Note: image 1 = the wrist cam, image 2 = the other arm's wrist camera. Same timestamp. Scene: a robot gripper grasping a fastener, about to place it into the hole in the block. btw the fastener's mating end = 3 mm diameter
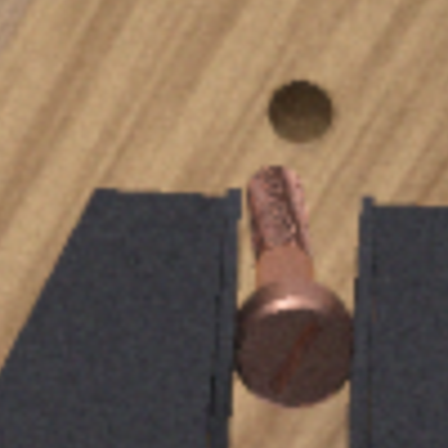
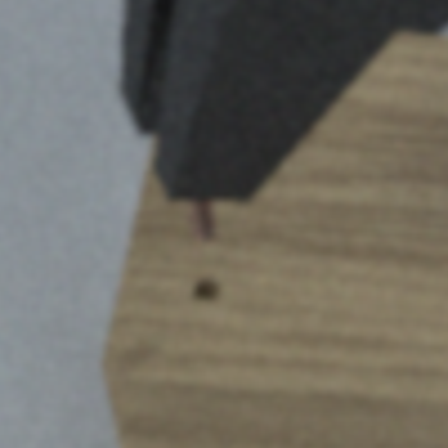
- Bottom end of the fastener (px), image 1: (274, 190)
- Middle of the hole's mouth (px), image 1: (300, 114)
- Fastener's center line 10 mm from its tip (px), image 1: (284, 271)
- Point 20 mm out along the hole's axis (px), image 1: (293, 243)
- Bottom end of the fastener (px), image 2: (204, 234)
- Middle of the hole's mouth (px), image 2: (206, 288)
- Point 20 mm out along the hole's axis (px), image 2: (189, 179)
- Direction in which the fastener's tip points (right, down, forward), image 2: [-0.02, 0.62, 0.78]
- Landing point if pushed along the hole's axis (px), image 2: (213, 293)
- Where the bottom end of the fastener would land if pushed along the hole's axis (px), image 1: (279, 123)
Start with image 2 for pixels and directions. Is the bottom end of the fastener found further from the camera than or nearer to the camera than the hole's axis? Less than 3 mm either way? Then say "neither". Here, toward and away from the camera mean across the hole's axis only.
neither
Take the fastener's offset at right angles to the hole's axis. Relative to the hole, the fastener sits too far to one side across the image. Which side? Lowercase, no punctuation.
right
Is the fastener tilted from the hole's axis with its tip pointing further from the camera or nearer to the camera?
Nearer
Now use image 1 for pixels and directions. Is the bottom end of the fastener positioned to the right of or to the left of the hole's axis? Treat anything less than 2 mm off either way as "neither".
neither
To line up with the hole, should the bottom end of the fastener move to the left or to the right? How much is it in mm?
Right, 1 mm
